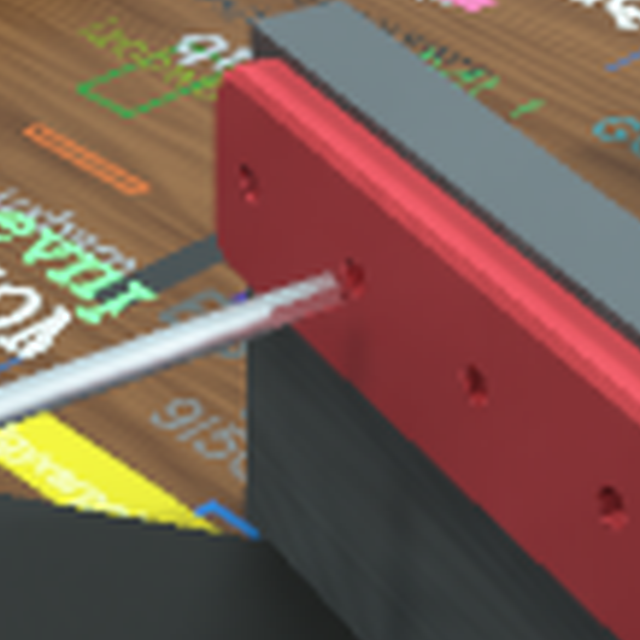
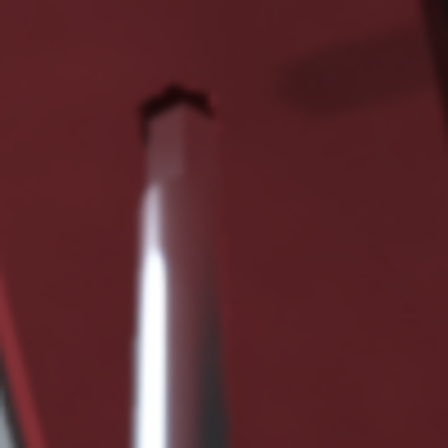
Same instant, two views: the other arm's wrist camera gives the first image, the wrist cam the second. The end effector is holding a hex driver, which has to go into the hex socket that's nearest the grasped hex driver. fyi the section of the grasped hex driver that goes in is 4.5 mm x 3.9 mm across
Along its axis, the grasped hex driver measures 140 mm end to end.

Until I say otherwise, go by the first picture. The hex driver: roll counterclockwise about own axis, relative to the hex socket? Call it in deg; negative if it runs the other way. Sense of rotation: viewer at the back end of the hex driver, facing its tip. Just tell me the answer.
-12

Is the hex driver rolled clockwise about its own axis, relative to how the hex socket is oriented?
Yes

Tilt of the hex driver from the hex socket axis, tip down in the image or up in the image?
Up

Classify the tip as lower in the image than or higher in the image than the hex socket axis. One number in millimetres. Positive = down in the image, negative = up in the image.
0.5

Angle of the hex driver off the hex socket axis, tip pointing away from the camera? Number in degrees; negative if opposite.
2

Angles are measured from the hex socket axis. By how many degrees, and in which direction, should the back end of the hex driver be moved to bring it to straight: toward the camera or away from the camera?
2°, away from the camera
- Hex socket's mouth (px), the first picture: [355, 278]
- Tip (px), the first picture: [334, 289]
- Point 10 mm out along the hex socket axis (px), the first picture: [282, 300]
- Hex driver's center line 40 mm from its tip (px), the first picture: [35, 395]
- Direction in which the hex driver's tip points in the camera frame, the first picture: [0.85, -0.27, 0.45]
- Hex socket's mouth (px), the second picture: [178, 121]
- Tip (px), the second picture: [183, 138]
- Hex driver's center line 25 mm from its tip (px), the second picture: [183, 345]
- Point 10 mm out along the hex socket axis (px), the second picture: [178, 202]
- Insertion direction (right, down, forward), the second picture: [0.02, -0.30, 0.95]
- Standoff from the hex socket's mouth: 3.2 mm
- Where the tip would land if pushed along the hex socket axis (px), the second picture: [183, 113]
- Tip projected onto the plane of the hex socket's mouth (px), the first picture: [357, 282]

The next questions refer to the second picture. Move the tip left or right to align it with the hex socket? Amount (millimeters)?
Left, 0.3 mm
